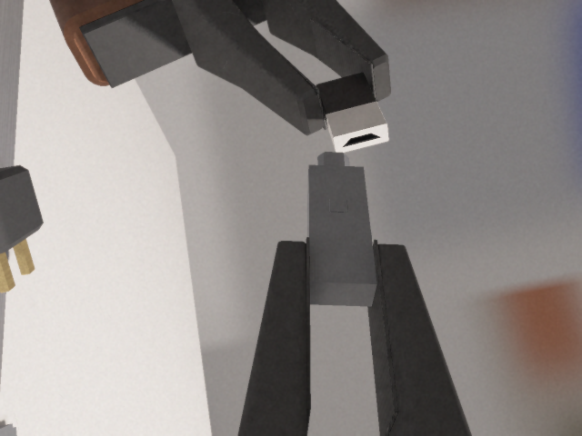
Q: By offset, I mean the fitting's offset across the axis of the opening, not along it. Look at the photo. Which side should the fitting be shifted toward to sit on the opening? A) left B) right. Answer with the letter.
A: B
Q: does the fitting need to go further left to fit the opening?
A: no
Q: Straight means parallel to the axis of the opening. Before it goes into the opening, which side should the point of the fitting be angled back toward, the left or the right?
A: It should be angled back toward the left.
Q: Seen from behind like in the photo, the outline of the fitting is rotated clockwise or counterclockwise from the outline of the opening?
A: clockwise
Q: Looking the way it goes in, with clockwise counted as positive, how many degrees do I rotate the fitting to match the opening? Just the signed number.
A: -14
